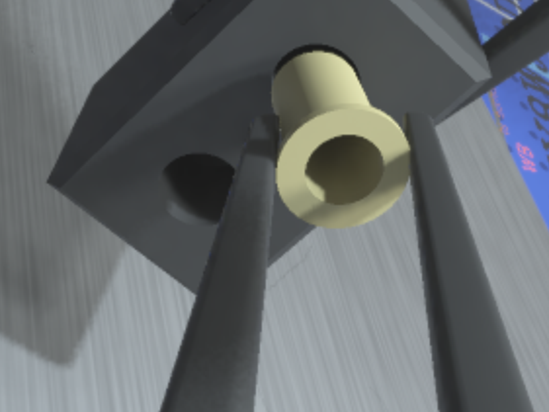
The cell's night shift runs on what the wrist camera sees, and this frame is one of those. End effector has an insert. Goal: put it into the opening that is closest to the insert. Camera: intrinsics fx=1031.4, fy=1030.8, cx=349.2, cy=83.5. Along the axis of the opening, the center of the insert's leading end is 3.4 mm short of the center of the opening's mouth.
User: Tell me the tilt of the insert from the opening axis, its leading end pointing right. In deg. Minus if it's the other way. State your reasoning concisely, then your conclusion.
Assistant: Leading end at (315, 92)
30 mm back along its center line: (344, 170)
If it were straight, that would be at (312, 172)
The difference has a component of 32.6 px right
At about 6.01 px/mm, that's 32.6 / 6.01 = 5.4 mm
Its back end leans asin(5.4 / 30) = 10° that way, so its leading end points left
So: -10
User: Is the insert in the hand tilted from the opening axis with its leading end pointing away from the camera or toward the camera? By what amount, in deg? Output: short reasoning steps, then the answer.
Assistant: Leading end at (315, 92)
30 mm back along its center line: (344, 170)
If it were straight, that would be at (312, 172)
The difference has a component of 1.7 px toward the camera
At about 5.19 px/mm, that's 1.7 / 5.19 = 0.3 mm
Its back end leans asin(0.3 / 30) = 1° that way, so its leading end points away from the camera
So: 1° away
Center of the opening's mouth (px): (316, 84)
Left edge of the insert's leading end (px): (271, 94)
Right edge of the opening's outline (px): (360, 86)
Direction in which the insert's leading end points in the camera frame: [-0.19, -0.43, 0.88]
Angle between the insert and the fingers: 10°
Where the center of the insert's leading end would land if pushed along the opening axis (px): (315, 84)
